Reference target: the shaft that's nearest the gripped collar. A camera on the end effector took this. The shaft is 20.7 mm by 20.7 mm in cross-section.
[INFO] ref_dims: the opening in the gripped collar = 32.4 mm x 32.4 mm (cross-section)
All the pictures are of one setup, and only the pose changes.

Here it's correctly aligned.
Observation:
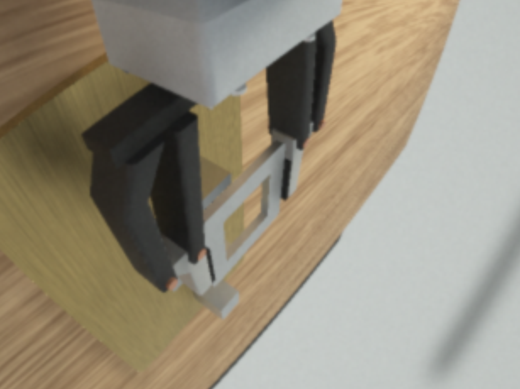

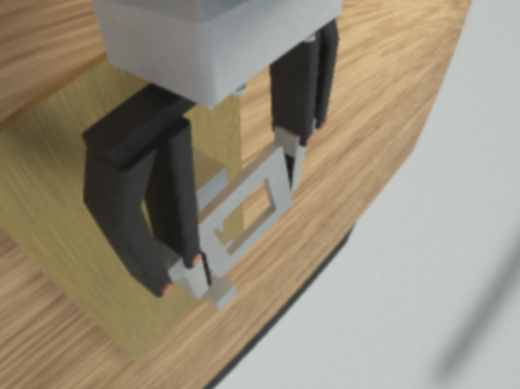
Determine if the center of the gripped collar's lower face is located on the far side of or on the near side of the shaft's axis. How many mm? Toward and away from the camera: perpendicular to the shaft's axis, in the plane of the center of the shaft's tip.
near side, 5.3 mm
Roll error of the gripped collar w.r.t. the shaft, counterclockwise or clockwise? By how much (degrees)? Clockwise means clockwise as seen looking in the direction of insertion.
counterclockwise, 13.9°

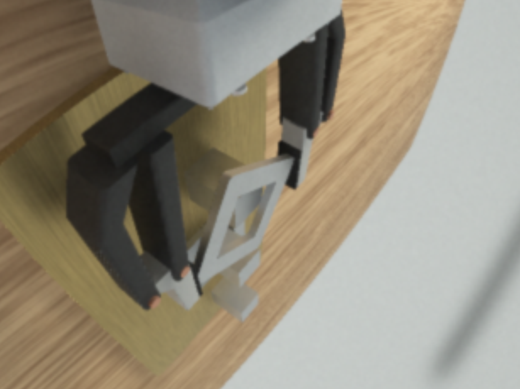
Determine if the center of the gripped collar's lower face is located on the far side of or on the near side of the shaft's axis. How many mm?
near side, 3.1 mm
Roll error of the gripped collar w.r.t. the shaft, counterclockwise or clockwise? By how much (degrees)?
clockwise, 31.3°
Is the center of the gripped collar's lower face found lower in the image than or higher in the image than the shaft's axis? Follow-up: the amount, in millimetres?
lower, 6.8 mm

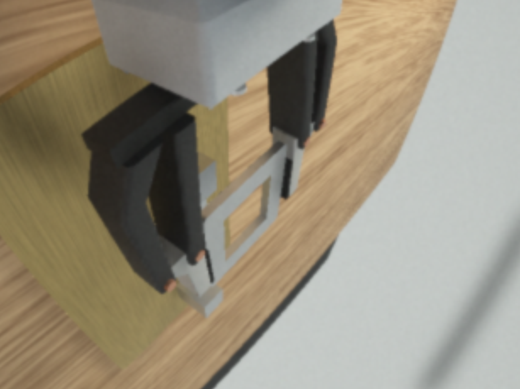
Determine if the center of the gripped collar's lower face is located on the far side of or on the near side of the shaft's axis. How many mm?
0.0 mm
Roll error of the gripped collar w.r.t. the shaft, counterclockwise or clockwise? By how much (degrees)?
0.0°
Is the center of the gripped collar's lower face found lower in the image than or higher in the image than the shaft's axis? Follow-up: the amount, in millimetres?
lower, 1.2 mm

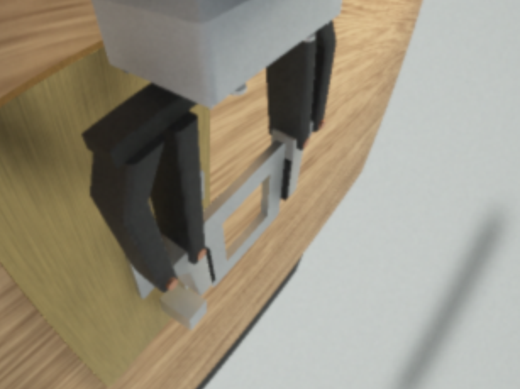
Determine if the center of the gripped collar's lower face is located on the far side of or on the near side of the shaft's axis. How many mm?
near side, 0.7 mm
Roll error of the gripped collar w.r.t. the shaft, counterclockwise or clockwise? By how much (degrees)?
counterclockwise, 7.0°
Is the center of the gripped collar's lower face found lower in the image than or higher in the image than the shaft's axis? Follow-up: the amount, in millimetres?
higher, 3.7 mm

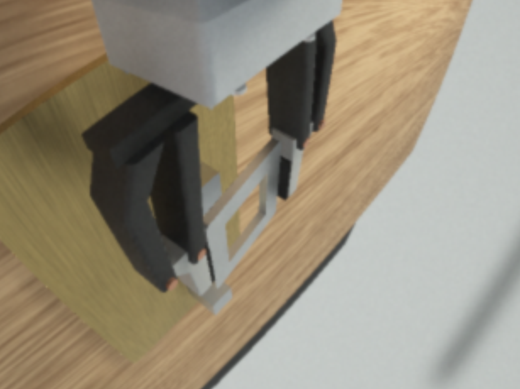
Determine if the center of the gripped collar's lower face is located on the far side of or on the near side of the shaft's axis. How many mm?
near side, 4.8 mm
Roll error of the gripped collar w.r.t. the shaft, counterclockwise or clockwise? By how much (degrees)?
0.0°
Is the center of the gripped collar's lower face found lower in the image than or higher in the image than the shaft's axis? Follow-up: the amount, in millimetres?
higher, 2.5 mm

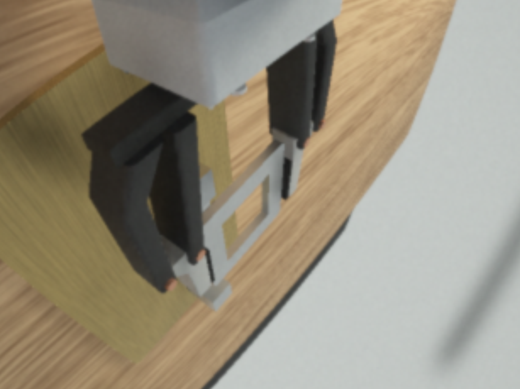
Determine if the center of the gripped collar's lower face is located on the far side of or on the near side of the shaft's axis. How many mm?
far side, 0.3 mm
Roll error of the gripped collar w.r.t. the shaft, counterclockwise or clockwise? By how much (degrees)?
0.0°
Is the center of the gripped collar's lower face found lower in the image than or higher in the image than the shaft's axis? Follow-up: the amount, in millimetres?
higher, 2.8 mm

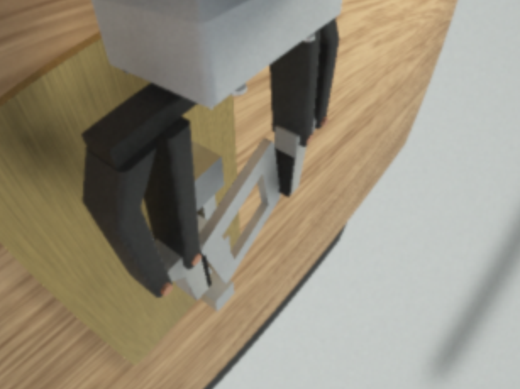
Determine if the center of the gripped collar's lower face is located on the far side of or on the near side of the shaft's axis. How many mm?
far side, 4.5 mm
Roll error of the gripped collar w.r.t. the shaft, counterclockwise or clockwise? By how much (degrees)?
counterclockwise, 13.0°
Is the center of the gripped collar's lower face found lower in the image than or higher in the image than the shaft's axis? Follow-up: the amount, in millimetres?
lower, 4.3 mm
